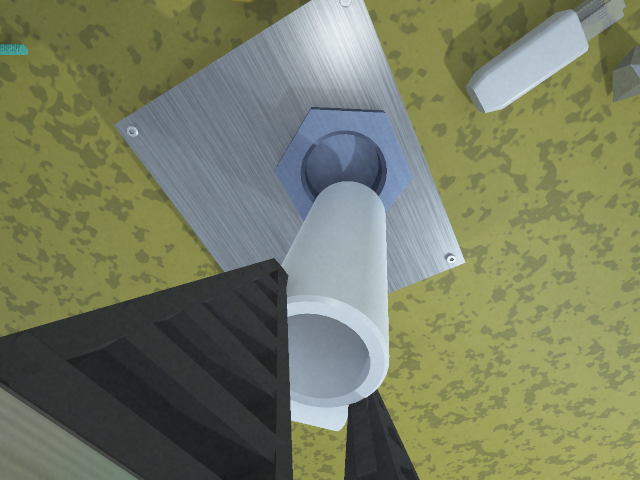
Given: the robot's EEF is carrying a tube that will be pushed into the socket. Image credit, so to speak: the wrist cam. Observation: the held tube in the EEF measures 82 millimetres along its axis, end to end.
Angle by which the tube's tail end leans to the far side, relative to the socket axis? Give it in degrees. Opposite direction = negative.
-2.8
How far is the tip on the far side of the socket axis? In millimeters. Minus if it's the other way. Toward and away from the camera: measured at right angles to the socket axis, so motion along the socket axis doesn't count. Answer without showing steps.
18
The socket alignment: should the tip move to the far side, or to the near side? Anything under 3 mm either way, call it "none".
near side
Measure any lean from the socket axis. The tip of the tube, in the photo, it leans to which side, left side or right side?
right
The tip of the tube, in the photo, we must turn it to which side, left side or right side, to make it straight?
left
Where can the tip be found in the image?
(348, 217)
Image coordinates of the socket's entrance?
(343, 174)
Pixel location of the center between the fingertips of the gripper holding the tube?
(320, 326)
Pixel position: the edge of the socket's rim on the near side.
(337, 135)
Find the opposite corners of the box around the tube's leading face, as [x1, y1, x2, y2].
[311, 181, 385, 250]
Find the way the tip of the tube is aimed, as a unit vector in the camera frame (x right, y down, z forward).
[0.16, -0.42, 0.89]
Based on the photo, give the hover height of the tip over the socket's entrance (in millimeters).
2
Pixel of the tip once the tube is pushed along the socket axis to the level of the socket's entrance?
(347, 214)
